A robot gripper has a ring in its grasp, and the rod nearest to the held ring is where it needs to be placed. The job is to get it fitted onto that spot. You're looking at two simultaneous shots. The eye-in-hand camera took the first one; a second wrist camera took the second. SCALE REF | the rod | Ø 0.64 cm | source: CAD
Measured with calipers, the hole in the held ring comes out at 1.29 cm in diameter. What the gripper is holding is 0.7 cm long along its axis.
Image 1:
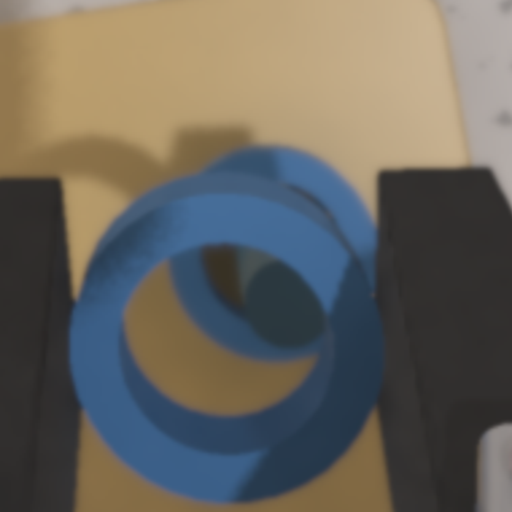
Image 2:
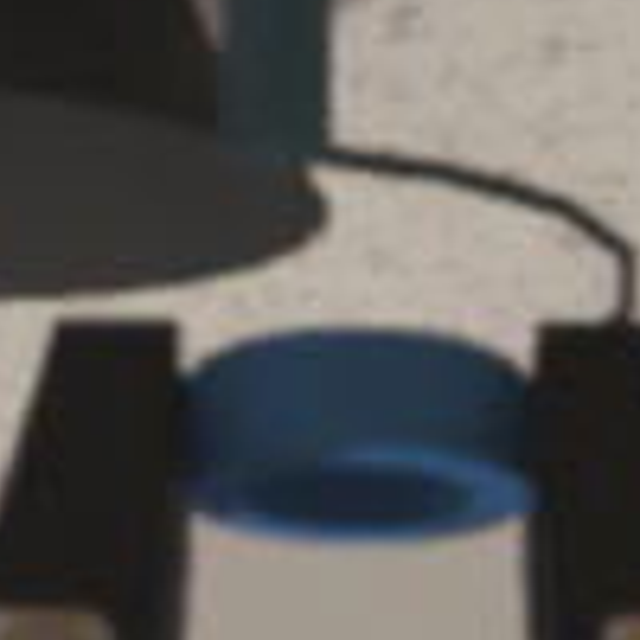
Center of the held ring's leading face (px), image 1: (224, 315)
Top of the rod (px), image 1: (288, 304)
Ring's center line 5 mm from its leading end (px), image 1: (225, 340)
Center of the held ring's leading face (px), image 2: (357, 380)
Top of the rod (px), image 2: (275, 157)
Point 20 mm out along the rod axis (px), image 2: (270, 516)
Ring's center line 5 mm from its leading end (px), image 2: (357, 469)
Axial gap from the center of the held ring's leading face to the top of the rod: 12 mm
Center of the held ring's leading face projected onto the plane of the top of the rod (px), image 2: (358, 163)
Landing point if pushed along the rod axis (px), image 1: (222, 287)

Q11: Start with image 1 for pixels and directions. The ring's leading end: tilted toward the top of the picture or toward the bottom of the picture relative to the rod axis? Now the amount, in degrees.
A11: 7 degrees up

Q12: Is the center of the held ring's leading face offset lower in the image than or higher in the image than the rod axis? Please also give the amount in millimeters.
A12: 1 mm higher

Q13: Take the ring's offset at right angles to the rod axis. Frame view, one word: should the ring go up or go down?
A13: down
